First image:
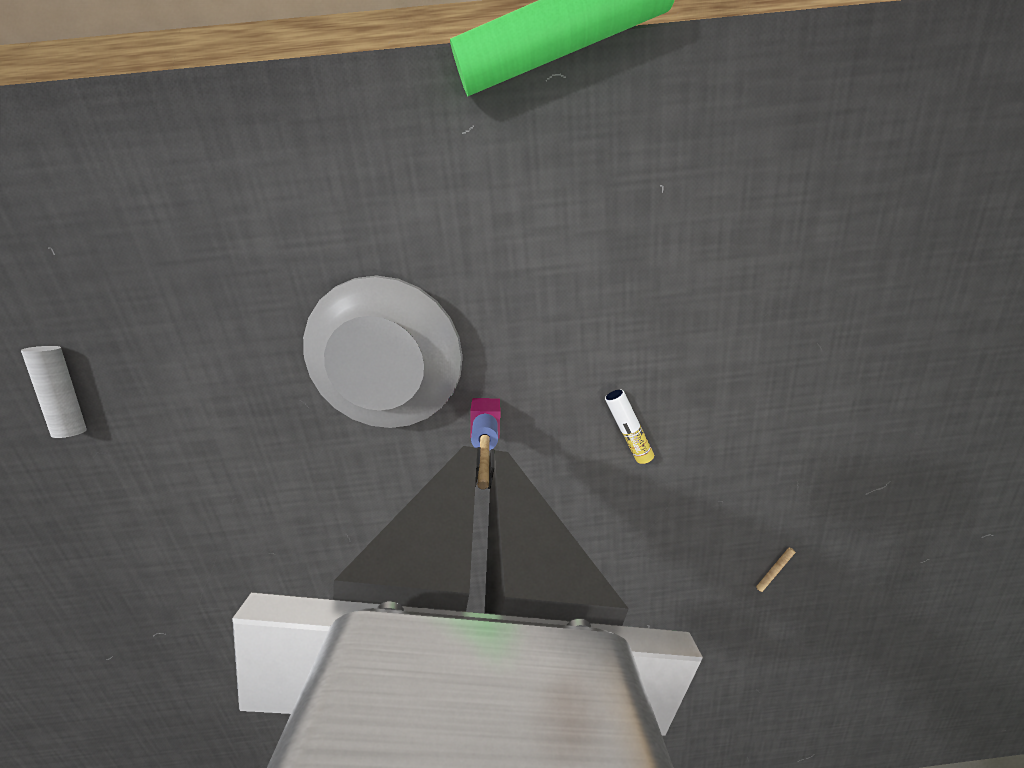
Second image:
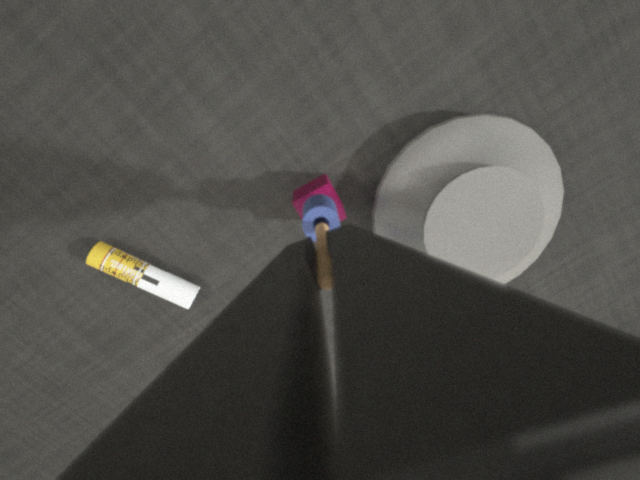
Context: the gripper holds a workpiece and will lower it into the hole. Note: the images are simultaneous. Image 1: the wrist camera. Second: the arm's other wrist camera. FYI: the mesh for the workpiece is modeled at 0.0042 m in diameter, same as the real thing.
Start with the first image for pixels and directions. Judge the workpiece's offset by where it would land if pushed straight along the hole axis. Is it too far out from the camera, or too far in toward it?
Too far in toward the camera, 1.0 mm.
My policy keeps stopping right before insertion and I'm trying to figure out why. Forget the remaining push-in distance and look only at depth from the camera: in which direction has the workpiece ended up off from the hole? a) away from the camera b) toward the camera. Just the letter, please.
b
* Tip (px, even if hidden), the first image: (485, 438)
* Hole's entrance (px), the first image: (484, 439)
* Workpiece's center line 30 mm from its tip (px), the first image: (483, 475)
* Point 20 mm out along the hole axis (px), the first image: (483, 462)
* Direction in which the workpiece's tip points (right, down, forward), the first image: [-0.05, -0.32, 0.95]
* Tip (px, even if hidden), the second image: (321, 228)
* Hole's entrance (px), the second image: (321, 224)
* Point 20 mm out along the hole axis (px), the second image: (323, 248)
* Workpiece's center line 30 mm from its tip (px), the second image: (326, 270)
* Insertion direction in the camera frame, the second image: [-0.04, -0.37, 0.93]
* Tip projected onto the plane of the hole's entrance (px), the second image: (321, 227)
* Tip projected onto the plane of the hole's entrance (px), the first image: (485, 437)
